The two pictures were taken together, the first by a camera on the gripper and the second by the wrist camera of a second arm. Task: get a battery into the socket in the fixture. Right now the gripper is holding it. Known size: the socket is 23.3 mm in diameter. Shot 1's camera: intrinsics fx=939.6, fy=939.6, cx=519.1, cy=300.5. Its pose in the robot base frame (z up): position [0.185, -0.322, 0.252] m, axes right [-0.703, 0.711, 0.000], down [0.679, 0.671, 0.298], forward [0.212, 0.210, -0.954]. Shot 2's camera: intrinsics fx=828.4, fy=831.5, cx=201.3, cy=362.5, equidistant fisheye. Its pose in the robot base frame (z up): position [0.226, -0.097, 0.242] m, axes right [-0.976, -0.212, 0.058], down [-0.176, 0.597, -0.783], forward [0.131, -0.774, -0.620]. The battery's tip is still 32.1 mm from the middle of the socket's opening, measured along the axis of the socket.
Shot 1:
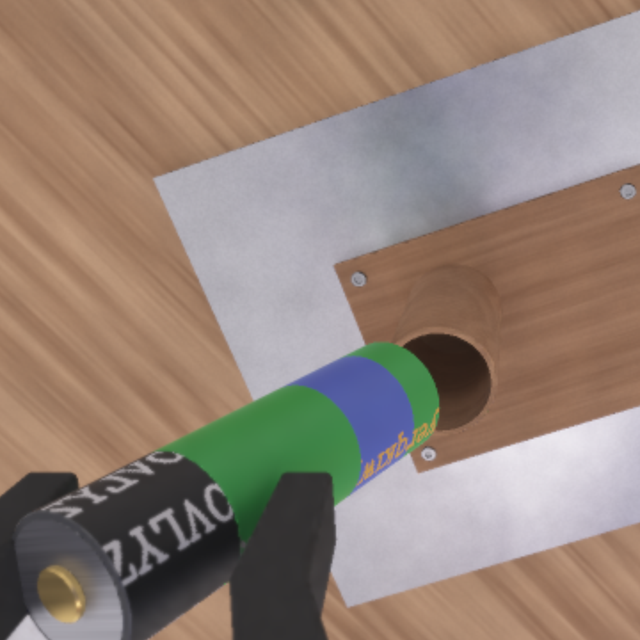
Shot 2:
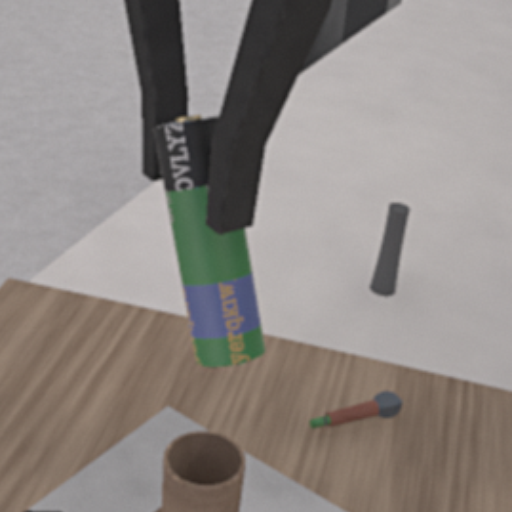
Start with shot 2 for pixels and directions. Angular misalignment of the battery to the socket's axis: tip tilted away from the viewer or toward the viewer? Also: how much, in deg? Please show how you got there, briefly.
If it were straight, the battery would be seen about 52° from end-on
It's seen about 75° from end-on
Its back end leans 75 - 52 = 23° away from the viewer, so its tip points toward the viewer
Final answer: toward, 23 degrees
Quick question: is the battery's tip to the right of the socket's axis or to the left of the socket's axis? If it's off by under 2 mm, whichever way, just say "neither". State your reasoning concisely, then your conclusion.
Tip at x=230, y=357, socket at x=204, y=458
Gap along the axis ≈ 32.1 mm
Pushed straight in, it lands at x=222, y=435
Its miss has a component of 15.9 px to the right
Scale that way ≈ 3.15 px/mm
Offset = 15.9 / 3.15 = 5.0 mm
Final answer: right
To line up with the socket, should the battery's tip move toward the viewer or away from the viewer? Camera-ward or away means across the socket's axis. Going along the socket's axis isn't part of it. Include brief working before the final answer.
Shot 2: tip at x=230, y=357, socket at x=204, y=458
Shot 1: tip at x=391, y=395, socket at x=438, y=382
Let g be the gap along the axis, d the offset away from shot 2's camera, and s the offset to the right in shot 2
s ≈ 5.1 mm
In shot 2 it looks 30.5 mm out along the axis: 0.71 g + 0.7 d - 0.01 s = 30.5
In shot 1 it looks -8.0 mm across the axis (right is positive): -0.91 d + 0.41 s = -8.0
Solving: g = 32.1 mm, d = 11.1 mm
Final answer: toward
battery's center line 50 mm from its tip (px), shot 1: x=189, y=517
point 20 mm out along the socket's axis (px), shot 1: x=430, y=420
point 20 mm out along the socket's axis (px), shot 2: x=208, y=410
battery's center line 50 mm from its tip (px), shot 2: x=201, y=189
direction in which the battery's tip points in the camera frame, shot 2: [0.17, 0.95, 0.26]
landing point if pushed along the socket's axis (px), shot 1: x=411, y=337
